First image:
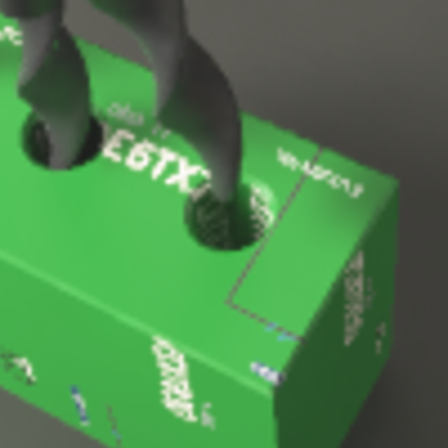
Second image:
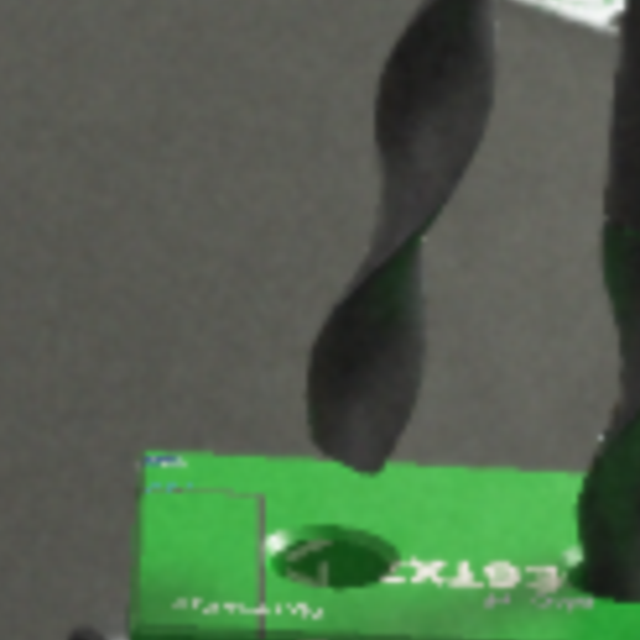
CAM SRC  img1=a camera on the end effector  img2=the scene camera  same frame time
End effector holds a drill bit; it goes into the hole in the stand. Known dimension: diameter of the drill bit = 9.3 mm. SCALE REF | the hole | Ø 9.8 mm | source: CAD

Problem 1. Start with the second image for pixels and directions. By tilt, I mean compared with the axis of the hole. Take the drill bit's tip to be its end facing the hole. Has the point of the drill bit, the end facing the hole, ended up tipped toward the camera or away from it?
Toward the camera

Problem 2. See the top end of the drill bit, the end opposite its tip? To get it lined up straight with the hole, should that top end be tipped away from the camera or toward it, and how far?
Toward the camera, 6 degrees.

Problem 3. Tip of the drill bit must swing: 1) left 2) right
2

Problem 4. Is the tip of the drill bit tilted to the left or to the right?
The tip is tilted to the left.
